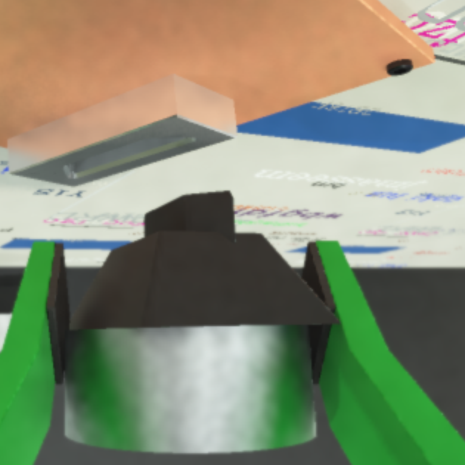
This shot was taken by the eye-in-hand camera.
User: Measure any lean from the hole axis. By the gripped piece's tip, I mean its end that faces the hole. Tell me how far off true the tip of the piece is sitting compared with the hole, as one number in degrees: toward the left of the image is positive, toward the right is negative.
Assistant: -3°
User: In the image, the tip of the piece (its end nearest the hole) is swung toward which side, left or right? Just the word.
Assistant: right
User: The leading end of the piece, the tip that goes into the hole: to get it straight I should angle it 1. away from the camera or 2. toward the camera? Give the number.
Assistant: 1
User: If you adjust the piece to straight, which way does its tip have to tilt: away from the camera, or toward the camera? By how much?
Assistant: Away from the camera, 3 degrees
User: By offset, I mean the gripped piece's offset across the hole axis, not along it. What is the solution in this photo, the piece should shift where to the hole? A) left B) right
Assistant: A
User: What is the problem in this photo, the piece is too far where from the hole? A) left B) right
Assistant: B
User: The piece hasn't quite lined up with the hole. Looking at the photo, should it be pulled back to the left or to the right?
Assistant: It should be pulled back to the left.
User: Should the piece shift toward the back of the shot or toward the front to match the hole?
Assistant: Toward the back
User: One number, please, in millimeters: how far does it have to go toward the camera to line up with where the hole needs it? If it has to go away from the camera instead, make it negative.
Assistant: -9 mm
